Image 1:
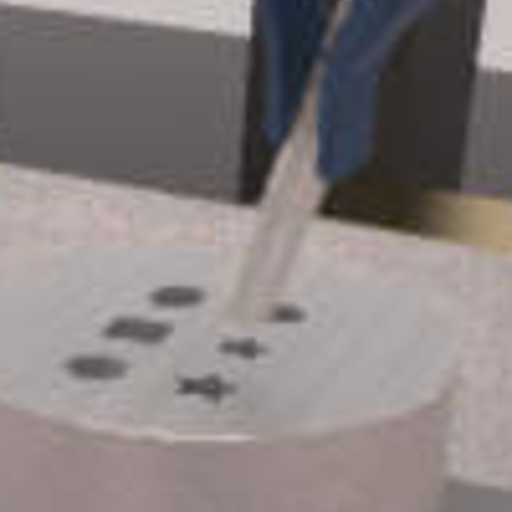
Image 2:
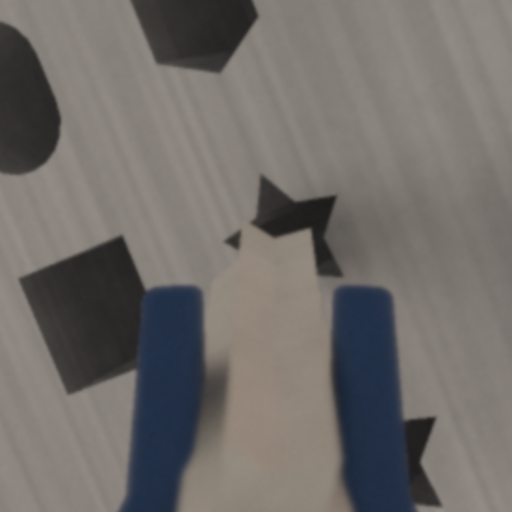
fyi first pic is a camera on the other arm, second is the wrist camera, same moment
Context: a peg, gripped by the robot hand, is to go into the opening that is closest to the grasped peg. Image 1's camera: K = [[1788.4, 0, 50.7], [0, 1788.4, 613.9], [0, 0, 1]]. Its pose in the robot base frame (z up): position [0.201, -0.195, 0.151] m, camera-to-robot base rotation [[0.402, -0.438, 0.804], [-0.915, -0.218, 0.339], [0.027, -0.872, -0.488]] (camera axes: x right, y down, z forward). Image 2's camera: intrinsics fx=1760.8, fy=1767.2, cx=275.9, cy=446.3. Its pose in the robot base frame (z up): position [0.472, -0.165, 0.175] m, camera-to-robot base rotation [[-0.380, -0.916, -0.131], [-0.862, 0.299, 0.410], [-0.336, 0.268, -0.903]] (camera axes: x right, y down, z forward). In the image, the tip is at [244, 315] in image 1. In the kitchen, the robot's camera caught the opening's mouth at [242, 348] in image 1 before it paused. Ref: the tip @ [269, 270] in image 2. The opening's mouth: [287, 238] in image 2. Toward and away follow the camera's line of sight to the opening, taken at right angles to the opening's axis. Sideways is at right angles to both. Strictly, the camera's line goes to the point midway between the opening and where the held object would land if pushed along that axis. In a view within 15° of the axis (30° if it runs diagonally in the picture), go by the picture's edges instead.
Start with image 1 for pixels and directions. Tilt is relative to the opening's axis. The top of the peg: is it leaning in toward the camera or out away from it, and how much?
In toward the camera, 14 degrees
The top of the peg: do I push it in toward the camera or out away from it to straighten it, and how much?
Out away from the camera, 14 degrees
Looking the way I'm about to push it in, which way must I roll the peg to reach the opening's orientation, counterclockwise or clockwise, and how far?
Clockwise, 4°.
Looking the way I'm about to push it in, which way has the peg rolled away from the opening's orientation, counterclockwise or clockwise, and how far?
Counterclockwise, 4°.
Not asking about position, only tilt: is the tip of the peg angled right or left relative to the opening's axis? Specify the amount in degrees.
15° left
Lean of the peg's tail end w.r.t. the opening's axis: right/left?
Right
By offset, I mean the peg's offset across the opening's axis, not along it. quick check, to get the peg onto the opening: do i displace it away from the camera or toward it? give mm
away from the camera, 1.5 mm
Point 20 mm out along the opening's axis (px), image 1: [252, 228]
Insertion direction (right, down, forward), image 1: [-0.03, 0.87, 0.49]
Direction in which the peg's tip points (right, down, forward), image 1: [-0.25, 0.69, 0.68]
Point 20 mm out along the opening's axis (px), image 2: [189, 287]
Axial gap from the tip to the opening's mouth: 0.62 cm
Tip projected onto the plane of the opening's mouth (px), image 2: [297, 255]
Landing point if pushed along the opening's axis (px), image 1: [241, 351]
